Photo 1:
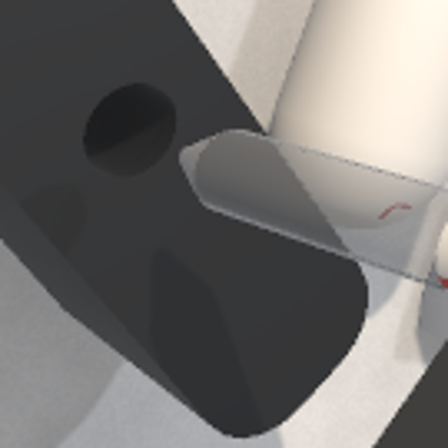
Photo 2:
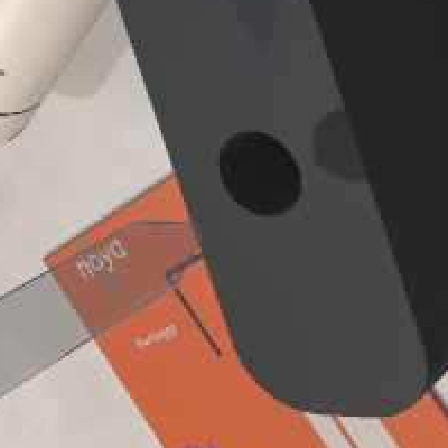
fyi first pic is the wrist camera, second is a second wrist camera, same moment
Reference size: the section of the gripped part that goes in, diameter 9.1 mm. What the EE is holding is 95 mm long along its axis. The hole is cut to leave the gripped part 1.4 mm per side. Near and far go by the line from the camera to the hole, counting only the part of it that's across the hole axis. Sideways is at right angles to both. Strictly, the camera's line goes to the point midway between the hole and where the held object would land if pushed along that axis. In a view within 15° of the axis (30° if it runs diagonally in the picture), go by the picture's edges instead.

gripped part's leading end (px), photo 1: [187, 156]
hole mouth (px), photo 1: [131, 130]
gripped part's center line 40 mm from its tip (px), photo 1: [423, 231]
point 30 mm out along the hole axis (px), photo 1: [260, 201]
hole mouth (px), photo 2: [259, 173]
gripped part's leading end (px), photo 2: [195, 230]
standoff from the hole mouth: 15.7 mm
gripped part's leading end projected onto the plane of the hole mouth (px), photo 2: [263, 185]
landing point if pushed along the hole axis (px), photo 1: [124, 122]
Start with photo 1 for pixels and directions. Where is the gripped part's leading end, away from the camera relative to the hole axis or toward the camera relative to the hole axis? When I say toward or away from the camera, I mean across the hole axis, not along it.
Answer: toward
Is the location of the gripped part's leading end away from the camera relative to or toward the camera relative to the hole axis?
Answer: toward
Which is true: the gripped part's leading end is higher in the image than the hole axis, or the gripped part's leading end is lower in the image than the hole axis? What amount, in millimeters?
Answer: higher, 0.5 mm
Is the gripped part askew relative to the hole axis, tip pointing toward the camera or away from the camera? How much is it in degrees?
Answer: toward, 2°
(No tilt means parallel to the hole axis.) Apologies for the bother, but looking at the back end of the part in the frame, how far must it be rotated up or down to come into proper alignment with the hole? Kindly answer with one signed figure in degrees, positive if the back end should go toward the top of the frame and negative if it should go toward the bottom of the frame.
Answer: -6°
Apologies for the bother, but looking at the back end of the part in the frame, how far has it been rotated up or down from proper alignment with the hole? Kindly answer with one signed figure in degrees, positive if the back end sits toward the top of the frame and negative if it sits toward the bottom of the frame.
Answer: +6°
